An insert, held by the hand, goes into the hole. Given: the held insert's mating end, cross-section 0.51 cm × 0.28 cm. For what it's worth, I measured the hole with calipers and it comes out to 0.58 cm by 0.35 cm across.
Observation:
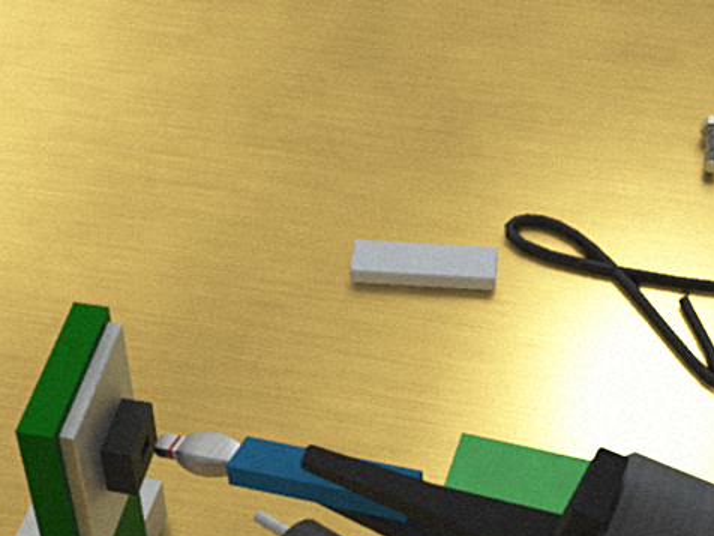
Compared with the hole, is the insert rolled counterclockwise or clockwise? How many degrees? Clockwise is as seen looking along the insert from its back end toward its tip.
Unclear from this view: somewhere between 22° clockwise and 9° counterclockwise. I'd look again from closer, or from another side.
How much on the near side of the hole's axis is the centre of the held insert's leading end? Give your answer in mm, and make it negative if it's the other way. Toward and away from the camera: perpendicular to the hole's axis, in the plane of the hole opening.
1.9
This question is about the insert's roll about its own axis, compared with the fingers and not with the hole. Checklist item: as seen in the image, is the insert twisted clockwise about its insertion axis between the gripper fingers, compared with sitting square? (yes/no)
Yes
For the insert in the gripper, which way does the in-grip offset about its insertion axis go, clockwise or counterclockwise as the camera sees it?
clockwise
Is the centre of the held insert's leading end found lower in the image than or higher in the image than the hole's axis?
Higher
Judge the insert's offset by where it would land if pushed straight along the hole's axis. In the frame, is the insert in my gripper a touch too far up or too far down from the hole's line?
up
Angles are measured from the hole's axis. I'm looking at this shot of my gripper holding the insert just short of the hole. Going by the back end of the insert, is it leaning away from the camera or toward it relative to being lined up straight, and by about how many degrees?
Toward the camera, 12°
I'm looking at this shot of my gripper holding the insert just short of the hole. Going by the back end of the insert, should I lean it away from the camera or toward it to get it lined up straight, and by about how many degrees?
Away from the camera, 12°
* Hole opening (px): [145, 449]
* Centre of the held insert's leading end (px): [158, 444]
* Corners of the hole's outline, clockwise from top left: [147, 434], [149, 444], [142, 464], [140, 453]
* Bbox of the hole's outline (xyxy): [140, 434, 149, 464]
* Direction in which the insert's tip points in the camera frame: [-0.92, -0.18, 0.35]
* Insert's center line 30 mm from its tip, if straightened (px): [289, 465]
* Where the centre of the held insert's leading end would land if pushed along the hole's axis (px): [143, 441]
